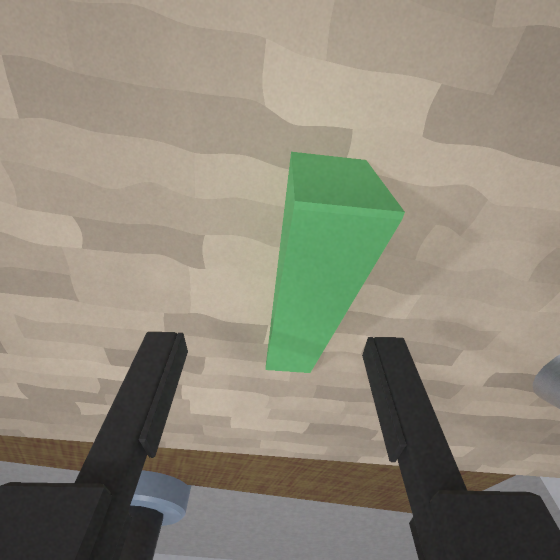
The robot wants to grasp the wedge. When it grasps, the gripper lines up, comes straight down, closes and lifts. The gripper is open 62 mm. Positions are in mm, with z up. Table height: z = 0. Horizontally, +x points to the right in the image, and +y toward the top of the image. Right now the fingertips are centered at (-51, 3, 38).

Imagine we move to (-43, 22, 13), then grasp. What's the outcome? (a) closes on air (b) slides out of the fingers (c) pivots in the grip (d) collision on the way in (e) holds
e
